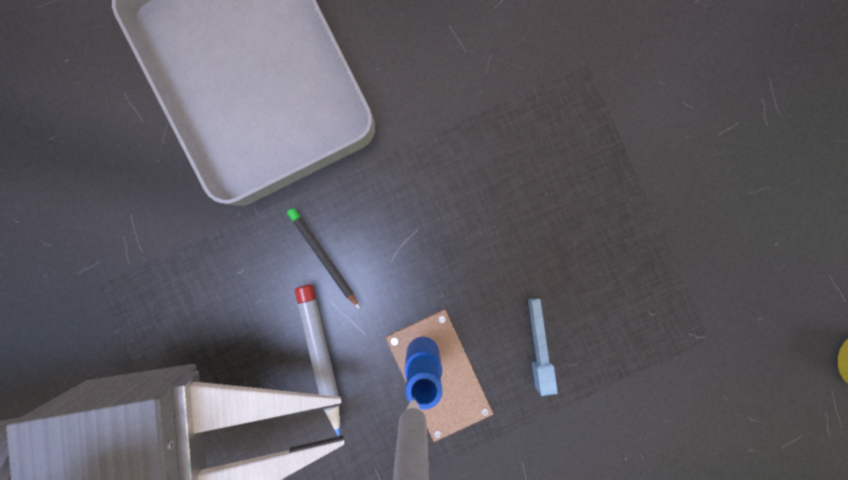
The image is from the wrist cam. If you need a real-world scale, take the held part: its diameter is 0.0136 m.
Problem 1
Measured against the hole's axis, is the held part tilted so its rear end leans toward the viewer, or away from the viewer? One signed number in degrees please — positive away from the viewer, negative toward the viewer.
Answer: 0
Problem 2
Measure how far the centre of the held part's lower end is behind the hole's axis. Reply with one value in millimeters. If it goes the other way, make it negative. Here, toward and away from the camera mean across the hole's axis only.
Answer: 0.1
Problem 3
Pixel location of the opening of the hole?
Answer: (424, 391)
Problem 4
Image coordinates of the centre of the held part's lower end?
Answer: (413, 398)
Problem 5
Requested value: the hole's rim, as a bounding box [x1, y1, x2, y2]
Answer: [410, 378, 437, 404]
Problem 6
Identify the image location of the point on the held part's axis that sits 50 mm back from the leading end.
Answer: (411, 456)
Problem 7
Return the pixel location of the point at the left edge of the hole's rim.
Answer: (410, 391)
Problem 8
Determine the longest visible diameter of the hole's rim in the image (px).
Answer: 27 px
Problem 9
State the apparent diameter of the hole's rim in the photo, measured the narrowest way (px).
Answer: 26 px
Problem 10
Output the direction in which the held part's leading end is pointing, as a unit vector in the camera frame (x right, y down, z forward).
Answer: [-0.02, -0.01, 1.00]
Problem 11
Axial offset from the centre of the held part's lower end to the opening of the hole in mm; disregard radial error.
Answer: 8.6 mm
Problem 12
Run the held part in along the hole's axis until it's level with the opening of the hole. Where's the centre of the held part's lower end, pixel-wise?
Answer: (413, 391)
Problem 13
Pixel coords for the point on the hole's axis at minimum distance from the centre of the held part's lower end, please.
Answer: (424, 398)
